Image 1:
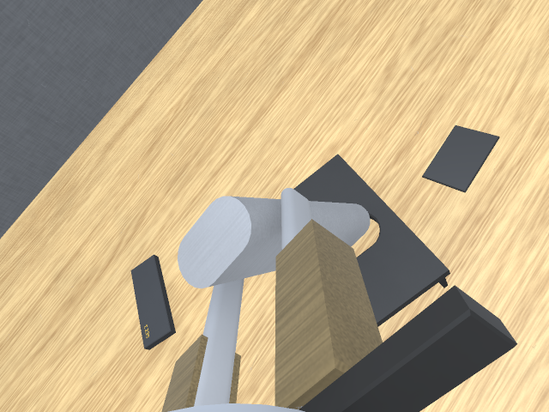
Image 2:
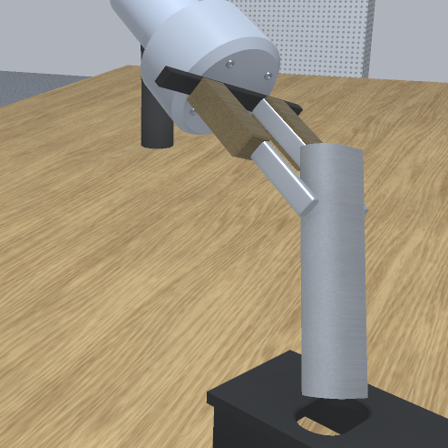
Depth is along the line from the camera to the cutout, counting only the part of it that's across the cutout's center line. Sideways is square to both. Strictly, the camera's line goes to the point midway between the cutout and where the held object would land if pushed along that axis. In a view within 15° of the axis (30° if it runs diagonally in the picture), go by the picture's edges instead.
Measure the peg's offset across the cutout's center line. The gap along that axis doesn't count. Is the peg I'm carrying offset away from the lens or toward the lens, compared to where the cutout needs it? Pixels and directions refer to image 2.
It's offset toward the lens.
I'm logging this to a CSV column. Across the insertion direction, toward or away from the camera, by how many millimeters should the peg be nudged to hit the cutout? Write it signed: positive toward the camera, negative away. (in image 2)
-1.7
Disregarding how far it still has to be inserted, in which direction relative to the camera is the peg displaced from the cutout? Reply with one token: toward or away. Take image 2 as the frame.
toward
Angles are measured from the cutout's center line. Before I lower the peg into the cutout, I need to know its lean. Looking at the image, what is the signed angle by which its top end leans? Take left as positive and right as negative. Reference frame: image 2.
5°
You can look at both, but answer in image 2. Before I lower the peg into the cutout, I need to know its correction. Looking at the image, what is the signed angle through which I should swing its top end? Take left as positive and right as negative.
-5°
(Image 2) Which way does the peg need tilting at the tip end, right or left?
Left
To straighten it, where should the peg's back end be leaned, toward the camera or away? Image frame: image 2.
It should be leaned toward the camera.
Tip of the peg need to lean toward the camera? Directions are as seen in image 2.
No
